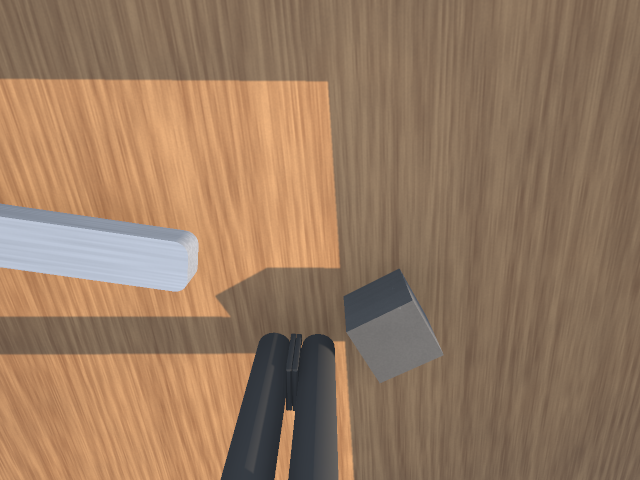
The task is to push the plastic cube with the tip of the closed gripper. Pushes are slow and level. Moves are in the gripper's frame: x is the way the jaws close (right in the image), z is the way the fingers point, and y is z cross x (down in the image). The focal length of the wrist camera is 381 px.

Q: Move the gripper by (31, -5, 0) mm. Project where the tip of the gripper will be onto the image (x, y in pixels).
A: (373, 345)

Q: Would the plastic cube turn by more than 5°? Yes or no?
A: Yes
